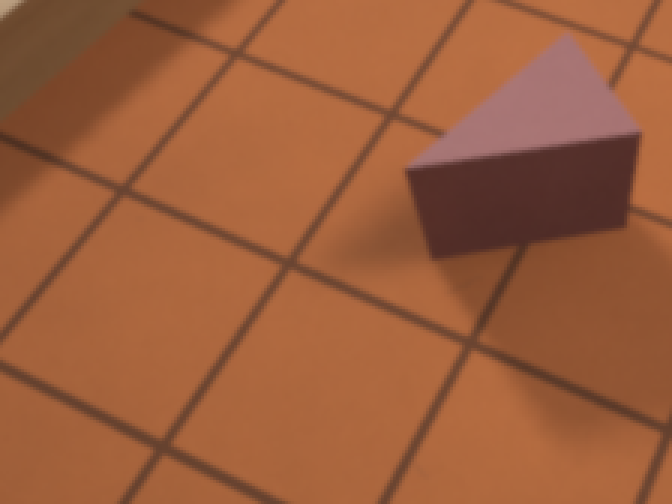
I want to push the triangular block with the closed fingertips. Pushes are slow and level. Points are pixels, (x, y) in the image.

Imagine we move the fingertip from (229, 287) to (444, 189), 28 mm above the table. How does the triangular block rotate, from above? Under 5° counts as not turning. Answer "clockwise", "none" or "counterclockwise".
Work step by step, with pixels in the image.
In the image, it goes mostly right.
The center of mass is at (541, 162). Projected to the push's height, it's at (540, 145).
The push's line passes through the center of mass.
Pushing right, through the center of mass, slides it with almost no turn.
Answer: none
